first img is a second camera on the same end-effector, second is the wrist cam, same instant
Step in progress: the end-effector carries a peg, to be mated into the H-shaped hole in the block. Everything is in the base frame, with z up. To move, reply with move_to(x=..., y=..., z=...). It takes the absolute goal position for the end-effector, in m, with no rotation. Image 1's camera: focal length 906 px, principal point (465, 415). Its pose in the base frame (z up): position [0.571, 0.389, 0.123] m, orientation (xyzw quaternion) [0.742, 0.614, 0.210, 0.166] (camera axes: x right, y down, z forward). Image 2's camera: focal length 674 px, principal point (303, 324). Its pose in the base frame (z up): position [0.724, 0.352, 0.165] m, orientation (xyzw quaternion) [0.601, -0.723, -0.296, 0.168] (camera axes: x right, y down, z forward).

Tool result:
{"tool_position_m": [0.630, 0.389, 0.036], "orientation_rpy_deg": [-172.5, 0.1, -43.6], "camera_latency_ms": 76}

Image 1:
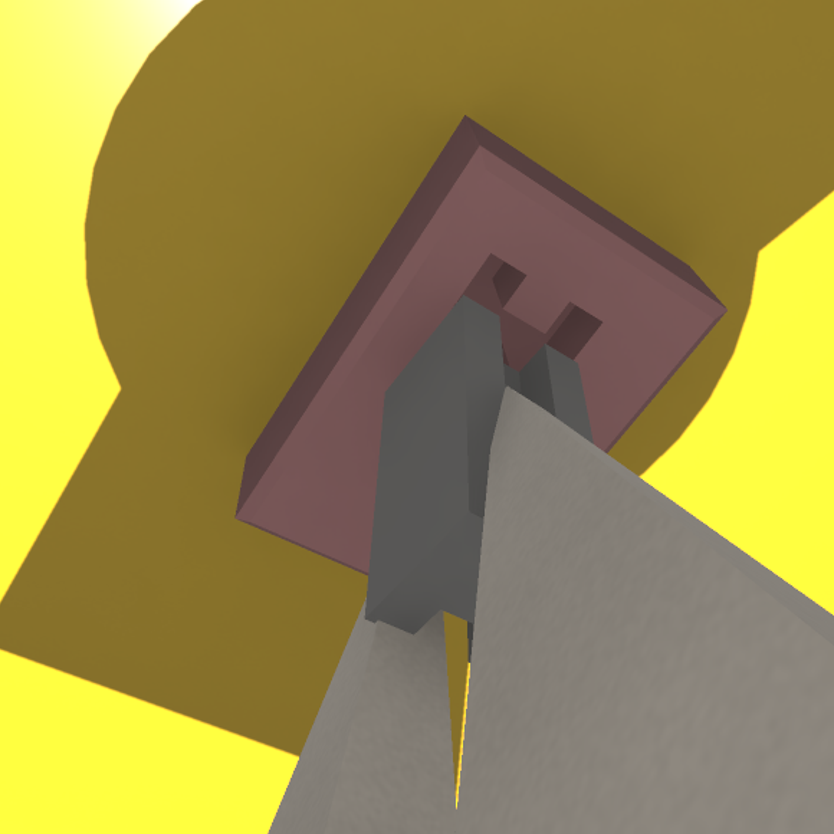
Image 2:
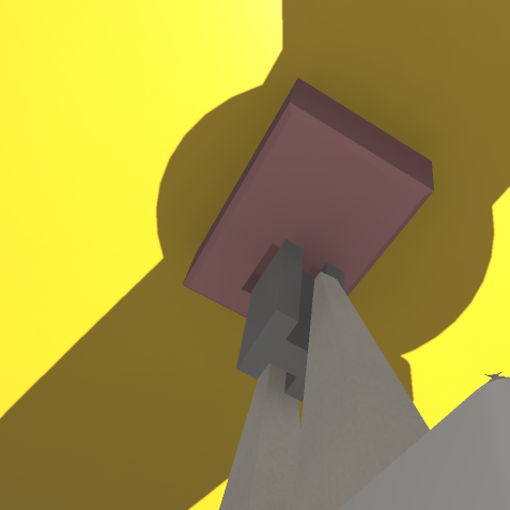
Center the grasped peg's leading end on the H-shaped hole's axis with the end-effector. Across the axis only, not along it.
move_to(x=0.628, y=0.393, z=0.036)
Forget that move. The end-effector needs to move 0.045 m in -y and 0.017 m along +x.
move_to(x=0.647, y=0.344, z=0.036)
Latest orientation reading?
[-172.5, 0.1, -43.6]
